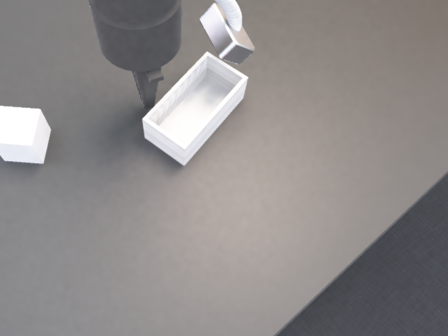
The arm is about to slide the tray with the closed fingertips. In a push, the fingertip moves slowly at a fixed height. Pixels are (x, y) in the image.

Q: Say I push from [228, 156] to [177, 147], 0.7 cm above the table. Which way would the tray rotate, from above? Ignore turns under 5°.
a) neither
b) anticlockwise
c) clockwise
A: c
